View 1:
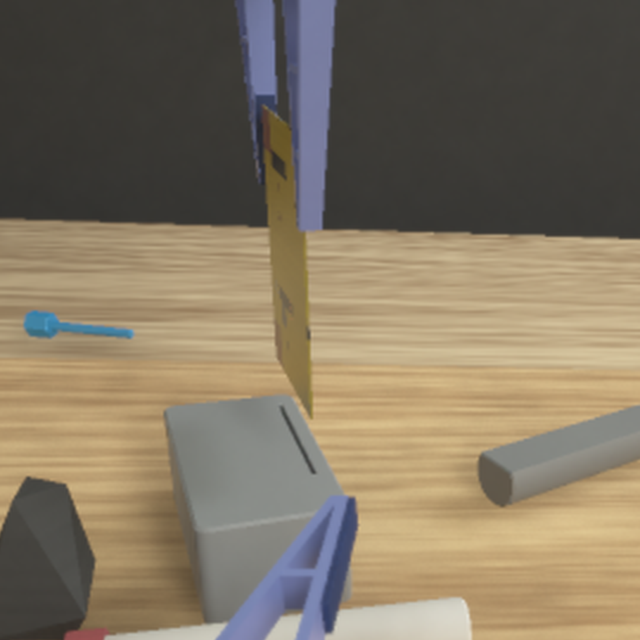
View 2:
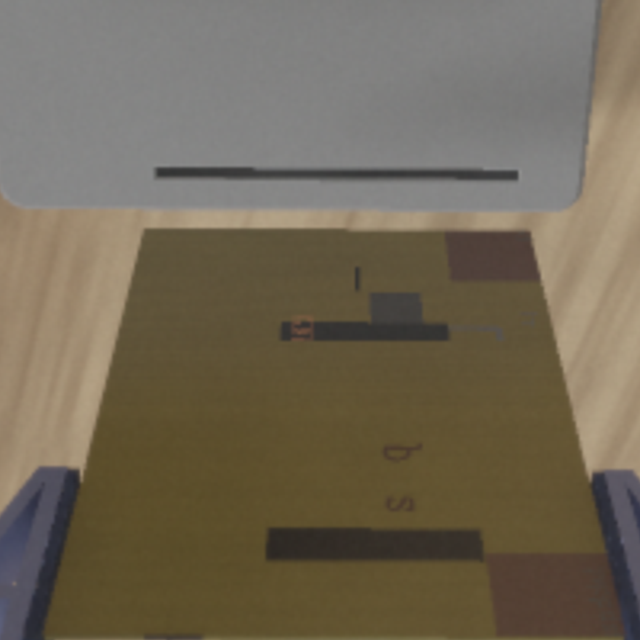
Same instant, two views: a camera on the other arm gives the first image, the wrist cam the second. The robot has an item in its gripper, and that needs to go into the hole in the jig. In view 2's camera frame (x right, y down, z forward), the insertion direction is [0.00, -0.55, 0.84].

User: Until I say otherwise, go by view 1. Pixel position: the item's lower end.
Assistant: [293, 386]
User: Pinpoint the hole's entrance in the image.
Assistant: [295, 436]
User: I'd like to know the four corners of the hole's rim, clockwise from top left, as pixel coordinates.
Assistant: [278, 406], [282, 405], [315, 471], [311, 472]
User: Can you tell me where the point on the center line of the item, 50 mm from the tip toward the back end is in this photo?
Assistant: [286, 240]
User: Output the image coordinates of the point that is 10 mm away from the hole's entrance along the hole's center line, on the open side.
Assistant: [294, 411]
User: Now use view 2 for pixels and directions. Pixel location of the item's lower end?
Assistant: [337, 231]
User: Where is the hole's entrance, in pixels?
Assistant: [337, 174]
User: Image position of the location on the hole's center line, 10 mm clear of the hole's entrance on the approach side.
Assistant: [337, 202]
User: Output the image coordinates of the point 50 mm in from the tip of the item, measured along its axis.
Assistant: [336, 427]
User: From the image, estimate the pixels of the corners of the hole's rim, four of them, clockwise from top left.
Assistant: [160, 168], [514, 170], [513, 180], [160, 178]
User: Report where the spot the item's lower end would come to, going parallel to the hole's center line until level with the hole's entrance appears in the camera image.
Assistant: [337, 175]
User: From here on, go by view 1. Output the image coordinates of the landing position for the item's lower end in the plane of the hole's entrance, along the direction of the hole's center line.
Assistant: [296, 436]
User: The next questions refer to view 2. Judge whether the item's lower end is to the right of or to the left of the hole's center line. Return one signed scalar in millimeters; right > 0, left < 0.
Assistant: 0.0
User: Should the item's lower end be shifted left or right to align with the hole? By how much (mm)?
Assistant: 0.0 mm
